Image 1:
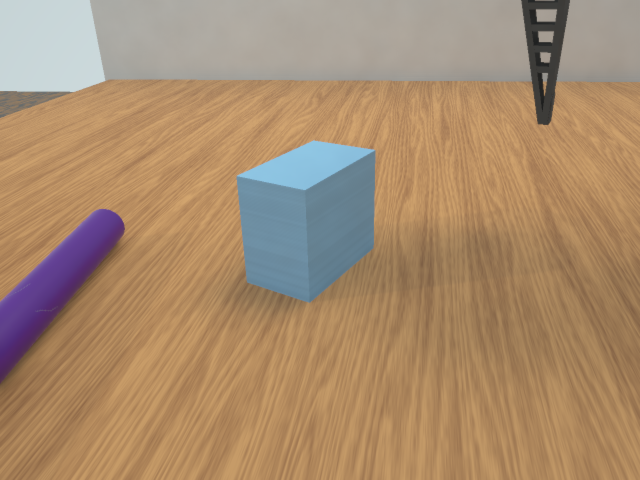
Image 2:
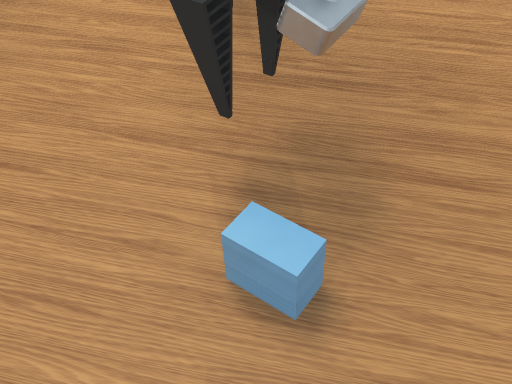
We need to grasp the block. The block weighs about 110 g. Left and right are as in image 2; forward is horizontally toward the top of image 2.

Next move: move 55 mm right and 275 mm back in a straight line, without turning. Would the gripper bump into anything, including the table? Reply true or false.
false
